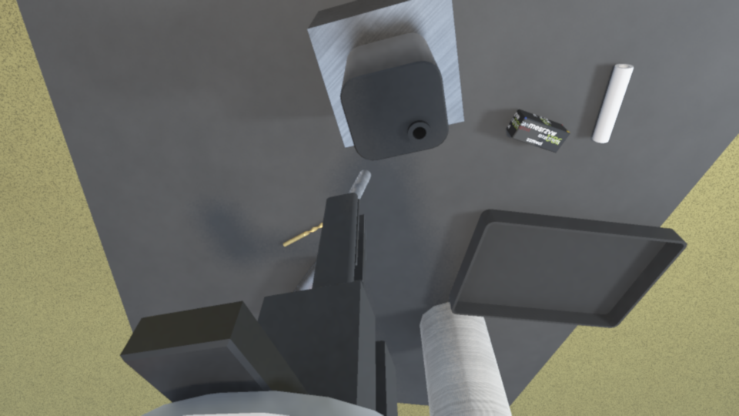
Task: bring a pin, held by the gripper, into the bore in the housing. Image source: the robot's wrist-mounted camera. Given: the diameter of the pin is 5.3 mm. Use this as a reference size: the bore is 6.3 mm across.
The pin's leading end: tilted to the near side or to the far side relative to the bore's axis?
Far side
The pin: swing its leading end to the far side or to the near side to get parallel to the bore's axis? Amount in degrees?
10° to the near side
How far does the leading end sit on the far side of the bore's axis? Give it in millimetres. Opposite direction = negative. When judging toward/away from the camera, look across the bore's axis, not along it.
14
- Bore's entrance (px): (419, 133)
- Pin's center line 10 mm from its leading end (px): (360, 183)
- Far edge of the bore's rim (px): (419, 139)
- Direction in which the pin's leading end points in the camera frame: [0.20, -0.45, 0.87]
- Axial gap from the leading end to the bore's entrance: 8 mm
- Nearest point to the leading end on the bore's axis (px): (421, 141)
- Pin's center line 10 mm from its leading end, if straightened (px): (365, 186)
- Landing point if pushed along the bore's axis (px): (365, 165)
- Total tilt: 14°
